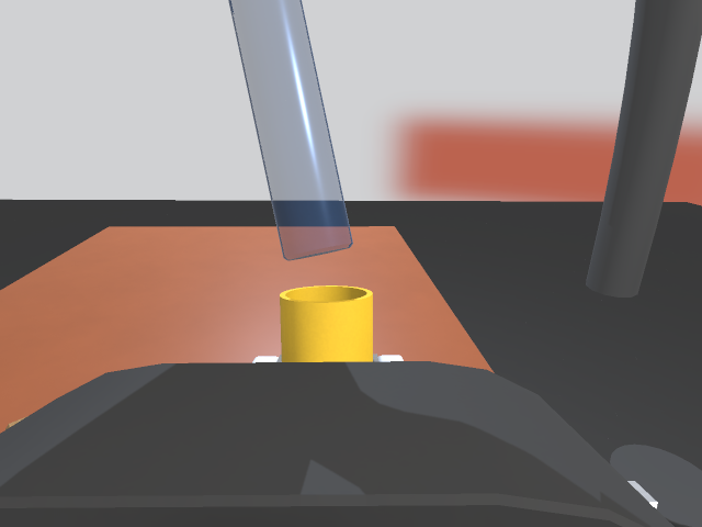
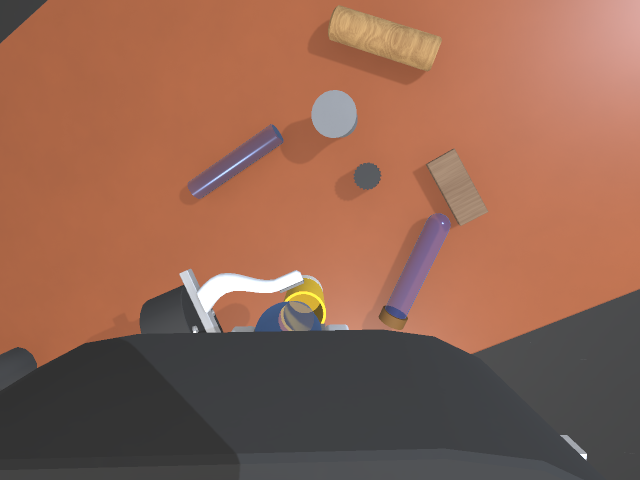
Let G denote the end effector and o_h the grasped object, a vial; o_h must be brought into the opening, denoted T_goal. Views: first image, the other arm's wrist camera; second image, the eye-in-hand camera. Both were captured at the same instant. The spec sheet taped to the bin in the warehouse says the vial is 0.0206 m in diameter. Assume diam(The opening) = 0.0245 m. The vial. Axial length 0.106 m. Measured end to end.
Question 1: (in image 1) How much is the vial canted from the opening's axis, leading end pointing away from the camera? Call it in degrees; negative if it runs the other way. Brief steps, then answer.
If it were straight, the vial would be seen about 85° from end-on
It's seen about 92° from end-on
Its tail end leans 92 - 85 = 7° away from the camera, so its leading end points towards the camera
=> -7
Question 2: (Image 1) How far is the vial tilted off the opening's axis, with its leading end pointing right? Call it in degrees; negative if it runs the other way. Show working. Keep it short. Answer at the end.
Leading end at (319, 254)
50 mm back along its center line: (283, 85)
If it were straight, that would be at (315, 74)
The difference has a component of 33.9 px left
At about 3.55 px/mm, that's 33.9 / 3.55 = 9.5 mm
Its tail end leans asin(9.5 / 50) = 11° that way, so its leading end points right
=> 11
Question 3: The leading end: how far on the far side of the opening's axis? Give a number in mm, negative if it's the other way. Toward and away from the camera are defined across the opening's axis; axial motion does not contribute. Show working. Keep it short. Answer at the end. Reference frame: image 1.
Image 1: leading end at (319, 254), opening at (326, 293)
Image 2: leading end at (296, 319), opening at (303, 313)
Let g be the gap along the axis, d the offset away from image 1's camera, and s the offset to the right in image 1
s ≈ -1.9 mm
In image 1 it looks 11.4 mm out along the axis: 0.98 g + 0.18 d = 11.4
In image 2 it looks -3.9 mm across the axis (right is positive): 0.85 d + 0.53 s = -3.9
Solving: g = 12.3 mm, d = -3.4 mm
=> -3.4
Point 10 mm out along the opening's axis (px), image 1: (325, 260)
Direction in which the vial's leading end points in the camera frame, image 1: [0.21, 0.98, 0.01]
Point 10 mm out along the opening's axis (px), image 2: (303, 318)
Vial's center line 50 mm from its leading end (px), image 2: (293, 324)
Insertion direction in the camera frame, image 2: [-0.02, -0.07, 1.00]
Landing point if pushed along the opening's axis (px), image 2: (297, 313)
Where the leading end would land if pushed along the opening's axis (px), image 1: (320, 295)
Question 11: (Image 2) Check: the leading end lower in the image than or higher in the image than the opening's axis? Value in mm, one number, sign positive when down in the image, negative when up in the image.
-0.1
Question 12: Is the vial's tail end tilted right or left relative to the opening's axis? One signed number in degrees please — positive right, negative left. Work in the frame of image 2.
1
